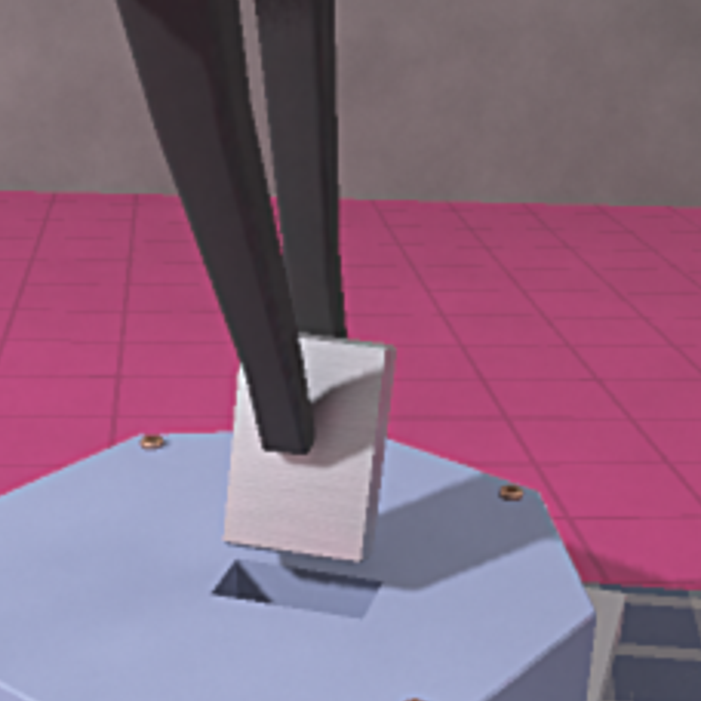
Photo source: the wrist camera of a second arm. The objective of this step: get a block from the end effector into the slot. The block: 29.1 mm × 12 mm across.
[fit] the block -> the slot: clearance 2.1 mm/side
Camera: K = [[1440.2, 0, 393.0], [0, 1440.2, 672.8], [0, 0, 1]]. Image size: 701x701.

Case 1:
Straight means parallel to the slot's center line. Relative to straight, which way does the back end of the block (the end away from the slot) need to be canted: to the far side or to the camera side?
Camera side
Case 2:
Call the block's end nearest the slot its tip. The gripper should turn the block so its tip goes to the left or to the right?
So the tip goes to the right.
